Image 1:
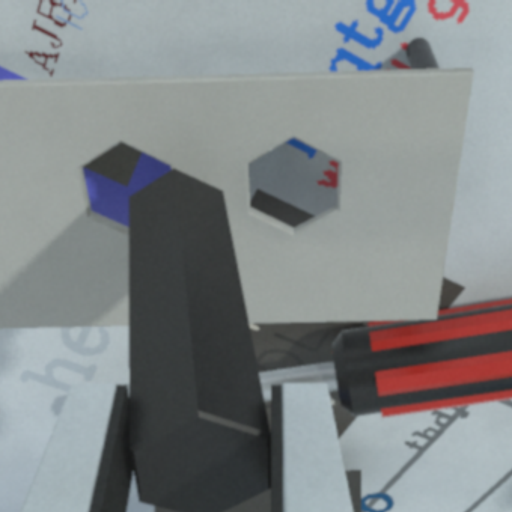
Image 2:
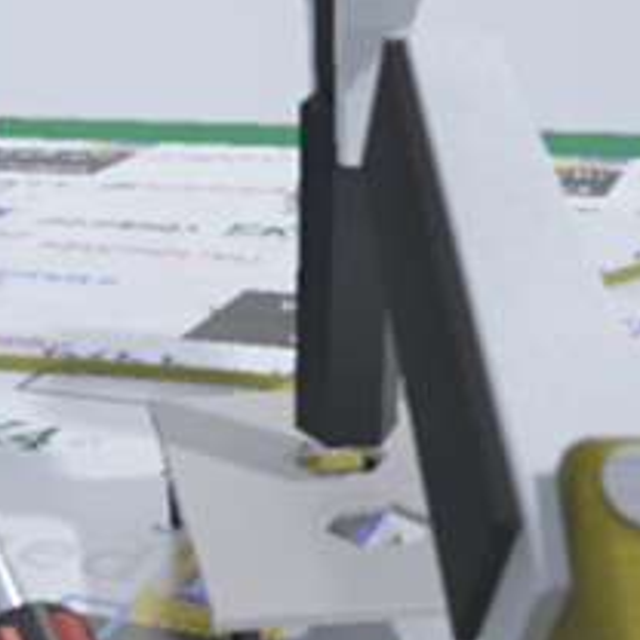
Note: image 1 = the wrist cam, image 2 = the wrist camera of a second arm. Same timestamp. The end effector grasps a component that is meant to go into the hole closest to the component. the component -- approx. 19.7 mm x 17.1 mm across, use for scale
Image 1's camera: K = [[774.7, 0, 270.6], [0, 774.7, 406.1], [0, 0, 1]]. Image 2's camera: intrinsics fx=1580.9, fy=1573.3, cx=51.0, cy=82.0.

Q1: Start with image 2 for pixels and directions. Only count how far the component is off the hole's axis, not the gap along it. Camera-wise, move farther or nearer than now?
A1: Farther

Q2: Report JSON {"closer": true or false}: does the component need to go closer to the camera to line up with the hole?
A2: {"closer": false}

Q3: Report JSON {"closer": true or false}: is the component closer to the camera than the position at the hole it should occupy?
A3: {"closer": true}

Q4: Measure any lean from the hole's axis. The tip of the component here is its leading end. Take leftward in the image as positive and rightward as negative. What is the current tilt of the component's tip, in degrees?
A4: 3°

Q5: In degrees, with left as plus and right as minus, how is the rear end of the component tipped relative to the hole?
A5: -3°

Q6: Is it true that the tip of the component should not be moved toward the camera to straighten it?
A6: No

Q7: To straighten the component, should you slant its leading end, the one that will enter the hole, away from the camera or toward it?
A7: toward

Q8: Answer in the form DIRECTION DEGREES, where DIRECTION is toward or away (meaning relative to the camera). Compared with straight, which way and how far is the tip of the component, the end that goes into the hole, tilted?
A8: away 7

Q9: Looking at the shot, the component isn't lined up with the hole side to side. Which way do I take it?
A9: Left

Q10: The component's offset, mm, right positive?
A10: 1.9 mm

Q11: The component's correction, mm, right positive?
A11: -1.9 mm
